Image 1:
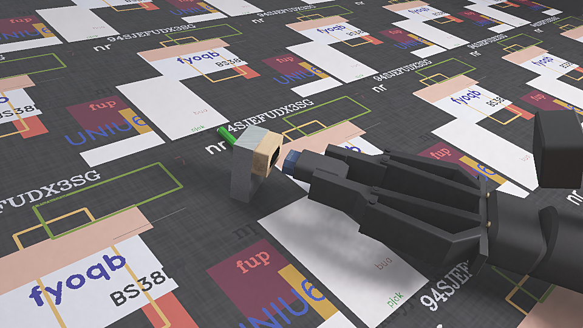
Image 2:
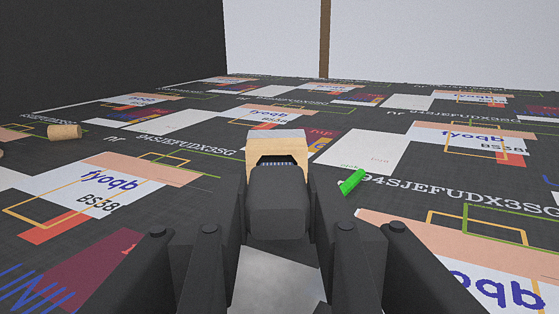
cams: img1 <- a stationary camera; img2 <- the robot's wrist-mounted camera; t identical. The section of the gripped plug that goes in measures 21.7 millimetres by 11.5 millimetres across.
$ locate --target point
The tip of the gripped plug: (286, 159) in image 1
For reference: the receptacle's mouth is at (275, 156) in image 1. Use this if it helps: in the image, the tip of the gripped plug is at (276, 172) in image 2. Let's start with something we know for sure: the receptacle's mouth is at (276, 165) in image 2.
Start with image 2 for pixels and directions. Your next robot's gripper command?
It's lined up and straight, so push it straight in.
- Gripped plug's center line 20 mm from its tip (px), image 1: (310, 167)
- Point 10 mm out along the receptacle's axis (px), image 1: (286, 159)
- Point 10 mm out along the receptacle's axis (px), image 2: (276, 172)
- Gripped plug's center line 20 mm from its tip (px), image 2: (277, 190)
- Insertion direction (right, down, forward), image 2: [-0.01, -0.35, 0.94]
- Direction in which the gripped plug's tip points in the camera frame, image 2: [-0.01, -0.35, 0.93]
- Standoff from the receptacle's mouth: 10 mm
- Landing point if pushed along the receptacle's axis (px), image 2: (276, 165)
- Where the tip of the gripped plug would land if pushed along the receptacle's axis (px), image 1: (275, 156)

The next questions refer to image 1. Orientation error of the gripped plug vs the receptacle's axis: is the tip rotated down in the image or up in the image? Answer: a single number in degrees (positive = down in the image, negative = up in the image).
0
